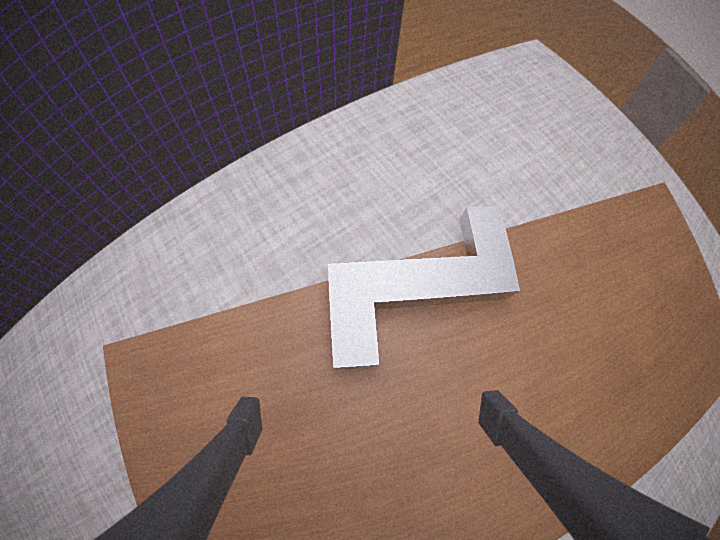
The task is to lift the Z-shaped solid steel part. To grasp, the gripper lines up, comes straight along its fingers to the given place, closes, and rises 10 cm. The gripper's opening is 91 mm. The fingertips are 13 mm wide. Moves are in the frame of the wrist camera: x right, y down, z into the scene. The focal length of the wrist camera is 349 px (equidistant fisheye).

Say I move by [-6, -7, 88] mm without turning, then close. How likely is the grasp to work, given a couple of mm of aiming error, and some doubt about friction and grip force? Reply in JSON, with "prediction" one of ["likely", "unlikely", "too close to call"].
{"prediction": "unlikely"}

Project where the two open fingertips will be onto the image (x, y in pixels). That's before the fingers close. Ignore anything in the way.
[287, 349] and [427, 347]

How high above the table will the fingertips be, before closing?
23 mm
